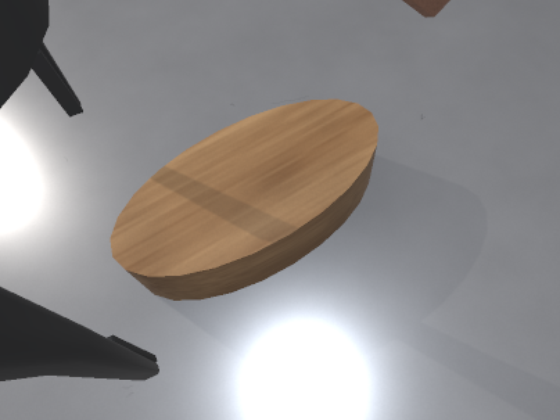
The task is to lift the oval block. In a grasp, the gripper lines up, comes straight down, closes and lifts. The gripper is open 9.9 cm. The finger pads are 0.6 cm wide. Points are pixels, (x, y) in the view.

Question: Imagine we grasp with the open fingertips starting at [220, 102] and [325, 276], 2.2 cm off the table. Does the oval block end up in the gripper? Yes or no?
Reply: Yes
